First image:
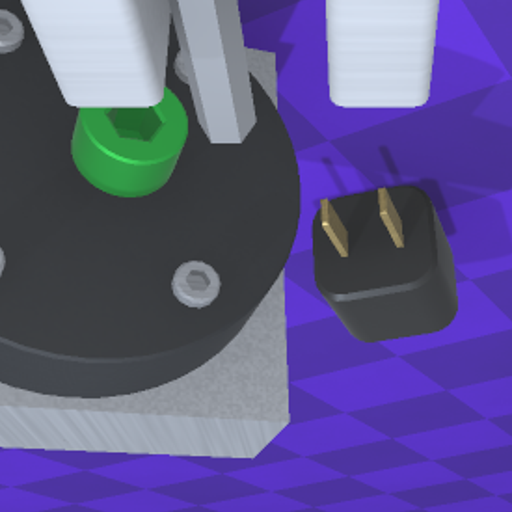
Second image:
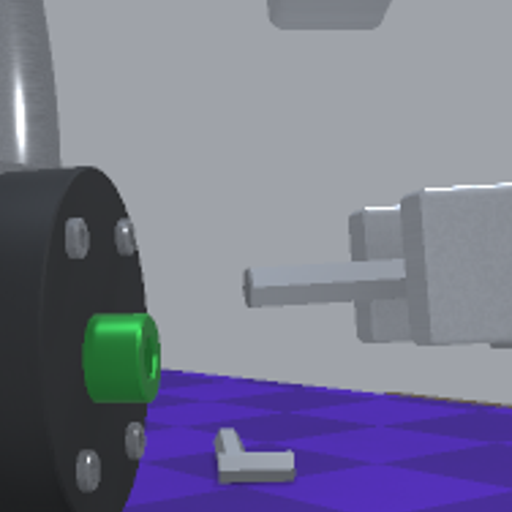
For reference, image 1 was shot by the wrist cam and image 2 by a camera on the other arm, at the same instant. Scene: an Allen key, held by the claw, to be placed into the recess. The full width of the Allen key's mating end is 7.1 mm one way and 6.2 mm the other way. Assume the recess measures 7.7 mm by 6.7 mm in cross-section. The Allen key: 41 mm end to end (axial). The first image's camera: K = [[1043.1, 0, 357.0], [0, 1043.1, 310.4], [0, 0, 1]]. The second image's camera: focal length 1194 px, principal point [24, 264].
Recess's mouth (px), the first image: [135, 116]
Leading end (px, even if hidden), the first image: [227, 123]
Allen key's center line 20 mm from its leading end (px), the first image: [206, 18]
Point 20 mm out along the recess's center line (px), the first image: [165, 27]
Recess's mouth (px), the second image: [150, 358]
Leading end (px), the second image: [246, 288]
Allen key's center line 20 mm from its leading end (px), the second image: [372, 280]
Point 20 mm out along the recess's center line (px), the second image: [269, 356]
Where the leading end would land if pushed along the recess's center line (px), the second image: [134, 292]
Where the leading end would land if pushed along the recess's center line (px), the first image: [193, 196]
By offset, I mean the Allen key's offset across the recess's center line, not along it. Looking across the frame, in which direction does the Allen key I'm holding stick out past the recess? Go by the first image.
To the right.
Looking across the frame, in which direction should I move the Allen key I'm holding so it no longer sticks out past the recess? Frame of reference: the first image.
To the left.
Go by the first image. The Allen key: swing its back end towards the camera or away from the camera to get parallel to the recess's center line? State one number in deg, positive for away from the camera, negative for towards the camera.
7.2
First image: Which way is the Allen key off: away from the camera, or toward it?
toward
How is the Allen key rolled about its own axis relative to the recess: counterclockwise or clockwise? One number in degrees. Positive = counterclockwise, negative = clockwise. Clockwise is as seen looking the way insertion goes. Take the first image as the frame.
-3.5
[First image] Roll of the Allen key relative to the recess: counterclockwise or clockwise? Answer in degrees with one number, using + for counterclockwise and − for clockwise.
-3.5
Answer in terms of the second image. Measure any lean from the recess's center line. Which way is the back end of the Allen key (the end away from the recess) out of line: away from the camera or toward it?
Away from the camera
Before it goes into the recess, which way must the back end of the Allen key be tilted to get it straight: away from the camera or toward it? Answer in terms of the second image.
The back end must be tilted 21.3° toward the camera.
